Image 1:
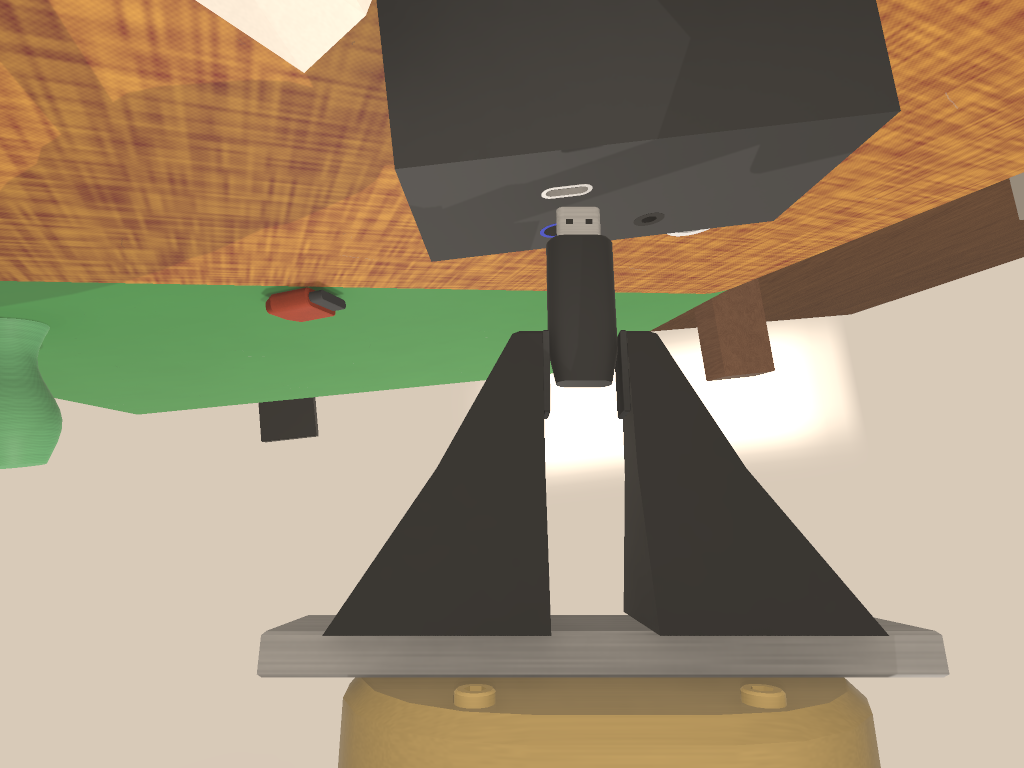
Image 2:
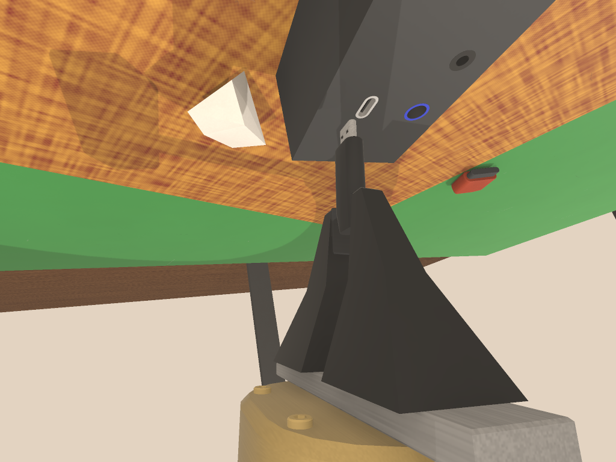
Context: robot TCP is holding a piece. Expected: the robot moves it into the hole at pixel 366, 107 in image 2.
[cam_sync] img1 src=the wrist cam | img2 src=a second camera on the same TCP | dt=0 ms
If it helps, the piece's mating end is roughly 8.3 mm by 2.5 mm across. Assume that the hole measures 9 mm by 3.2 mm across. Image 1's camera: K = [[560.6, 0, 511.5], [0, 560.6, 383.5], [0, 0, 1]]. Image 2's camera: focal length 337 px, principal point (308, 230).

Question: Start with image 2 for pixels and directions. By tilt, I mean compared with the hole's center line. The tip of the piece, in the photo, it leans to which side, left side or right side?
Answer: right
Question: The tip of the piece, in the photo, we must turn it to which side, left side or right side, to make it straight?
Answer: left
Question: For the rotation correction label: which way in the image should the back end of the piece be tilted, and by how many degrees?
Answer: Right, 11°
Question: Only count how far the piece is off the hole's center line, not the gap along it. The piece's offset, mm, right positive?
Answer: -7 mm
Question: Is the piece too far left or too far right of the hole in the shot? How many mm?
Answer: Left, 7 mm
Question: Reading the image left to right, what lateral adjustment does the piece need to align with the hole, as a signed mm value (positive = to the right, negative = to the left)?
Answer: +7 mm
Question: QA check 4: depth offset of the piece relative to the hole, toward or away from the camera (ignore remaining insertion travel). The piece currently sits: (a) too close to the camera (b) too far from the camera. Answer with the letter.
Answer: a
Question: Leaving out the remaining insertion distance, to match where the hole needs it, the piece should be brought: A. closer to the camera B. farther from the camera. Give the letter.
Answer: B
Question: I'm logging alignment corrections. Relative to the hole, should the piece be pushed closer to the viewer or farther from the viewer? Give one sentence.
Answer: It should be pushed farther from the viewer.
